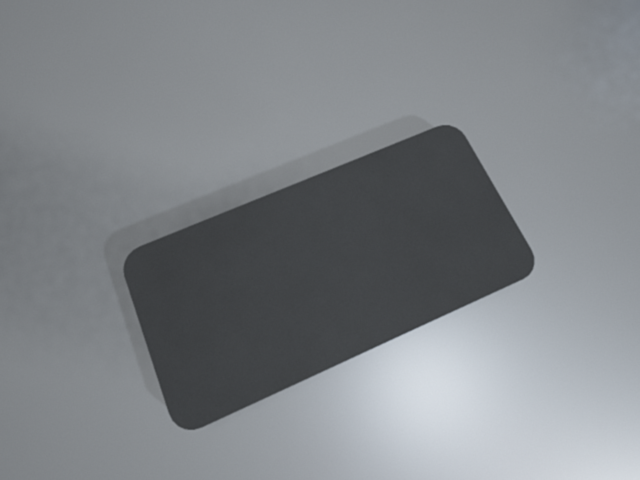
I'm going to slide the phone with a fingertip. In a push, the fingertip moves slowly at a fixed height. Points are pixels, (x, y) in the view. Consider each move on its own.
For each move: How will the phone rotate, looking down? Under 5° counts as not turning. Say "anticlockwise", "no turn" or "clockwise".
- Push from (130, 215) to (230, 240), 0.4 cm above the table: anticlockwise
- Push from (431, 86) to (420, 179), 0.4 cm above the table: clockwise
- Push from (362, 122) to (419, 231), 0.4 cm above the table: clockwise
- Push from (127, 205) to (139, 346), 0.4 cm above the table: anticlockwise
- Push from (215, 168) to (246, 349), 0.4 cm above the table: anticlockwise
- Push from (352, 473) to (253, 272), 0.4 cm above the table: clockwise
